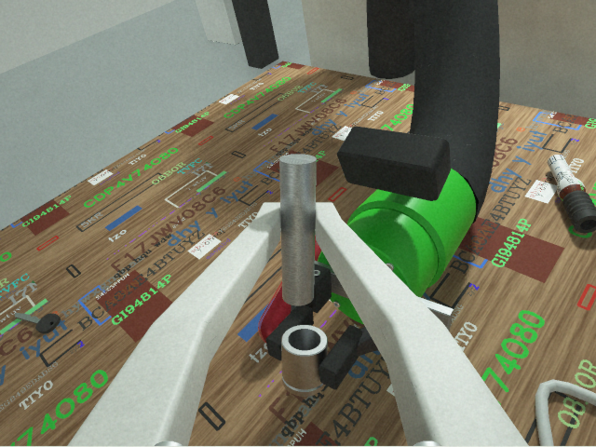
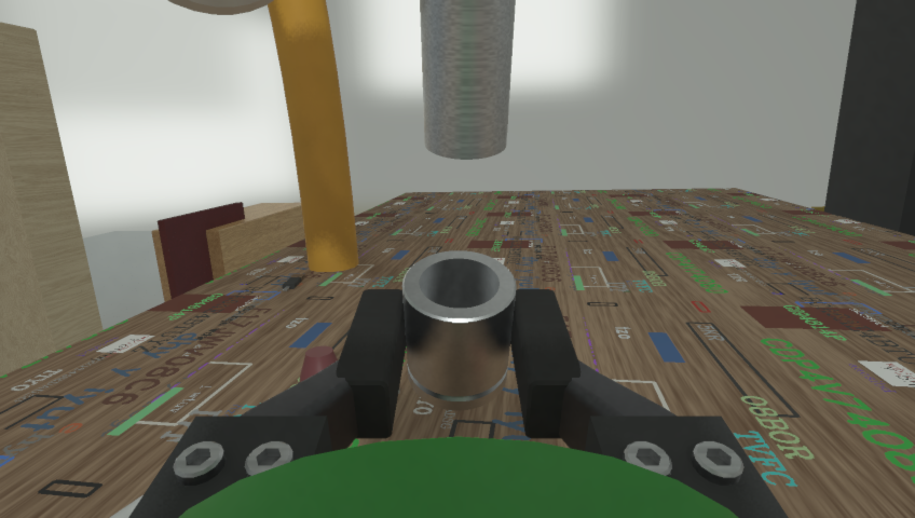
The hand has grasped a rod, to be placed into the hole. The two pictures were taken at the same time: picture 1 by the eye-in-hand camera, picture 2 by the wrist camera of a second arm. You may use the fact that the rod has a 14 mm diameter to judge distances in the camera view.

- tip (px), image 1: (298, 296)
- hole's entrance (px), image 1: (304, 339)
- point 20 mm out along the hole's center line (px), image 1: (304, 304)
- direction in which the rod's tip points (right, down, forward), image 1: [0.00, 0.91, 0.42]
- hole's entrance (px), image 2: (459, 281)
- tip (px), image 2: (465, 143)
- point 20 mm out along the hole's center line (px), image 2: (461, 189)
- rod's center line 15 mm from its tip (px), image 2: (466, 49)
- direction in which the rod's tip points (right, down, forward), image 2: [0.00, 0.82, 0.57]
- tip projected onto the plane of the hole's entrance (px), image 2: (462, 268)
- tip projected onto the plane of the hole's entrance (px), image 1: (298, 343)
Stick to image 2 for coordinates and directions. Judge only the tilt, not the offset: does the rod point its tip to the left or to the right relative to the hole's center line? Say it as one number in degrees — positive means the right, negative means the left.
1
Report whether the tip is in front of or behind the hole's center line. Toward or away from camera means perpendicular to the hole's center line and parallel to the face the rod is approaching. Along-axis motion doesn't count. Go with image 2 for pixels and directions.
behind
